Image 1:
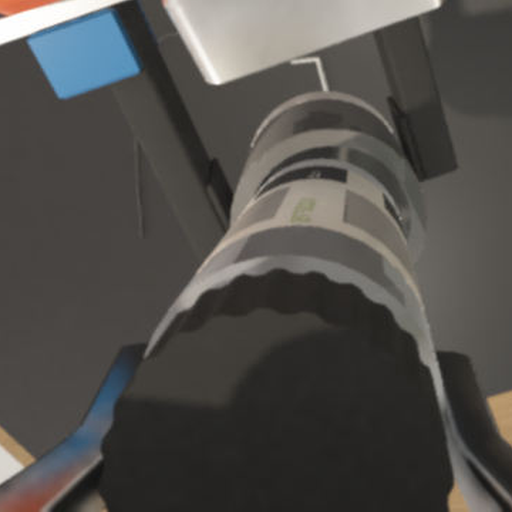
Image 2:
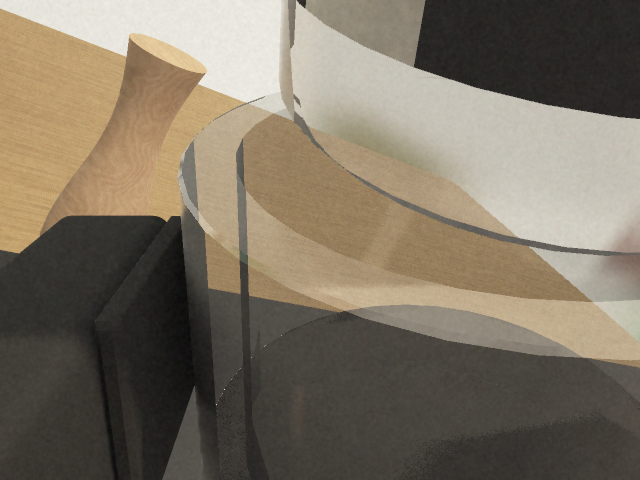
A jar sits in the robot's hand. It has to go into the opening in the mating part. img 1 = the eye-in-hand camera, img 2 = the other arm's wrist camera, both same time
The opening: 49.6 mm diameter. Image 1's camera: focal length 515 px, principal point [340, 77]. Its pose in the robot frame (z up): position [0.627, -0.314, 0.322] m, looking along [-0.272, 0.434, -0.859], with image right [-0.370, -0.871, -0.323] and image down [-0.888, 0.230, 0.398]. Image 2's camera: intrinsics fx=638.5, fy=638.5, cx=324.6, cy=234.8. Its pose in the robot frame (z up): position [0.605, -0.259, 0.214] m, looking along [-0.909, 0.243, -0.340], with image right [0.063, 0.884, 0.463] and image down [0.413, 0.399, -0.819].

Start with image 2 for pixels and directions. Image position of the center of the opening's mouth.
[489, 157]
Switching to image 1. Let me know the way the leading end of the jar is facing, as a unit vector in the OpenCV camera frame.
[0.04, -0.04, 1.00]
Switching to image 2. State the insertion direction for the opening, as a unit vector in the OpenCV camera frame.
[-0.03, 0.88, 0.48]
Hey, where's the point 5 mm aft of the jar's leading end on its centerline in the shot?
[535, 61]
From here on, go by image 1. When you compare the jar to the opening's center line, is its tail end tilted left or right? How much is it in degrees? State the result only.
Left, 4.9 degrees
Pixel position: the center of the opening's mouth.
[330, 224]
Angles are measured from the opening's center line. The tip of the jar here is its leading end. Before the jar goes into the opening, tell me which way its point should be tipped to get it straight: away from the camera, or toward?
Toward
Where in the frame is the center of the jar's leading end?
[323, 235]
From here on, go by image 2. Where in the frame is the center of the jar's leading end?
[521, 111]
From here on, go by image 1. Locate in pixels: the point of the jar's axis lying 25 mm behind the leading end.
[316, 270]
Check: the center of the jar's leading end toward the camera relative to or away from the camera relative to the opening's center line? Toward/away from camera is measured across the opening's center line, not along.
Away
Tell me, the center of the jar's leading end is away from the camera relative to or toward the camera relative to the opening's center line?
Away
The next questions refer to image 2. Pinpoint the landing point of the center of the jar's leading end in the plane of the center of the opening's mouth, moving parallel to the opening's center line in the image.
[512, 156]
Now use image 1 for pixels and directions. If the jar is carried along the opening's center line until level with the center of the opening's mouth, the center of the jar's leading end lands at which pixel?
[323, 228]
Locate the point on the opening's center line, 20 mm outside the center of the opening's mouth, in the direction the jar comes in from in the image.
[333, 259]
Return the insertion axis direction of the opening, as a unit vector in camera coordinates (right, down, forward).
[-0.06, -0.19, 0.98]
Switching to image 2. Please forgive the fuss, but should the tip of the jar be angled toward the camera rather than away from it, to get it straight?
Yes
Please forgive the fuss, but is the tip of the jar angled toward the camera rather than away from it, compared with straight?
No
